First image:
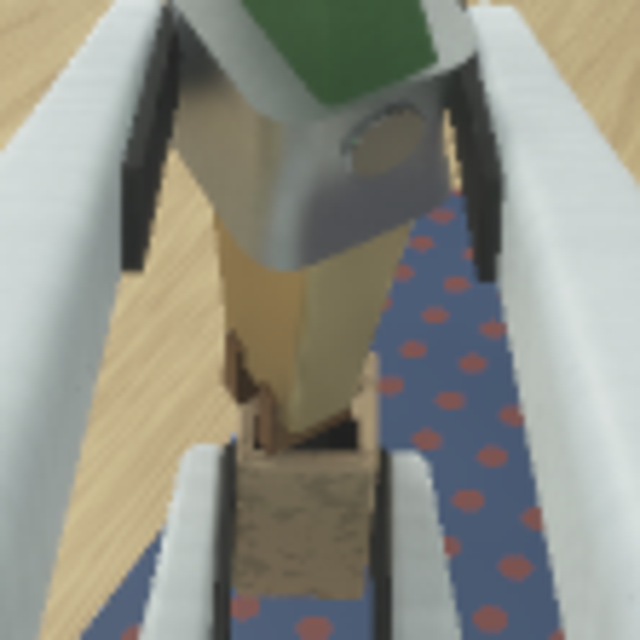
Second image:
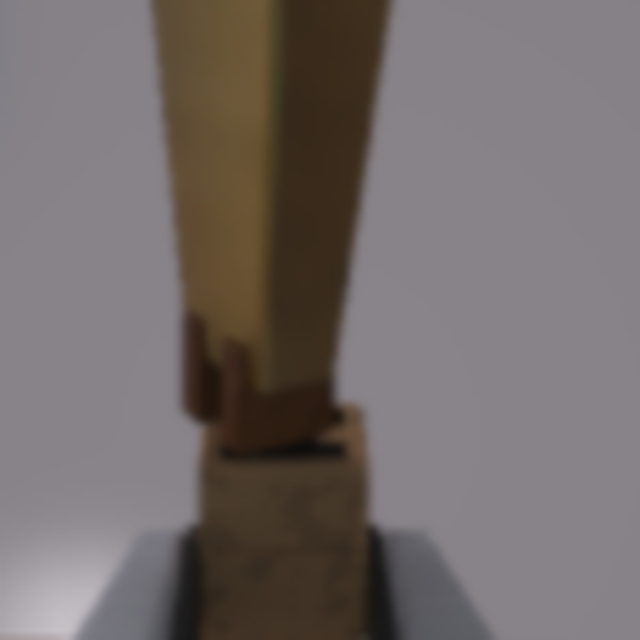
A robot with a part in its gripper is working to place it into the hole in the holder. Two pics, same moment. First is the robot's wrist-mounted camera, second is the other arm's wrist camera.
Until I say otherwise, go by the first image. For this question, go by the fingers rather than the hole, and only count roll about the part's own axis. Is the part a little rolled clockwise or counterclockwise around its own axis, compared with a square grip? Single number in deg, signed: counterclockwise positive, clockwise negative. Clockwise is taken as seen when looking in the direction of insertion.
31
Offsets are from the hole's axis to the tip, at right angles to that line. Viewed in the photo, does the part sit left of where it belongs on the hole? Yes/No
Yes
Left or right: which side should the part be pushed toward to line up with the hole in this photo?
right
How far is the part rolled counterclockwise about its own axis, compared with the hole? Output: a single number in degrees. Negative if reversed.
31
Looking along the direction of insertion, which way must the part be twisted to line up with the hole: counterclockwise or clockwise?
clockwise
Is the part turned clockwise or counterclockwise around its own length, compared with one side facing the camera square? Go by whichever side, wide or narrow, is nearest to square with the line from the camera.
counterclockwise
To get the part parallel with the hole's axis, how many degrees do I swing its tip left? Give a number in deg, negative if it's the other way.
-1
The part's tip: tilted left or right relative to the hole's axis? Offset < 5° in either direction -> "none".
none
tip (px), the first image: (286, 402)
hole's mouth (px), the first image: (307, 404)
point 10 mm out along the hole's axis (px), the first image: (311, 339)
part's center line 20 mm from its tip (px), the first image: (297, 266)
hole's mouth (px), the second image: (283, 433)
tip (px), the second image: (257, 424)
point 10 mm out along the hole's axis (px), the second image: (283, 311)
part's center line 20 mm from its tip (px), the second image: (262, 168)
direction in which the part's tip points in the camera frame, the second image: [-0.03, 0.91, 0.41]
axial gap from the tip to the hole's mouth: 1 mm
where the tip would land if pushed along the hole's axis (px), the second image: (257, 436)
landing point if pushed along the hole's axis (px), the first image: (285, 409)
